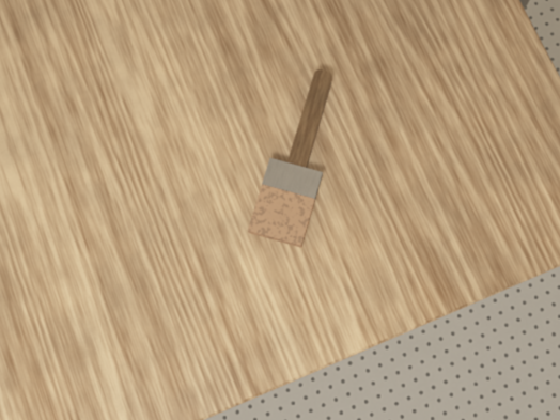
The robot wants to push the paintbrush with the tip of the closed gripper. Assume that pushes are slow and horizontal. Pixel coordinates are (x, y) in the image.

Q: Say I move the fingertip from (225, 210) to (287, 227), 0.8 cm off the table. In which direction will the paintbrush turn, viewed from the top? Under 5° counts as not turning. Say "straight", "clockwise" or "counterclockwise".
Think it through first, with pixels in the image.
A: In the image, it goes mostly right.
The center of mass is at (295, 171).
The push's line passes below the center of mass.
Pushing right, below the center of mass, turns it counterclockwise.
Answer: counterclockwise
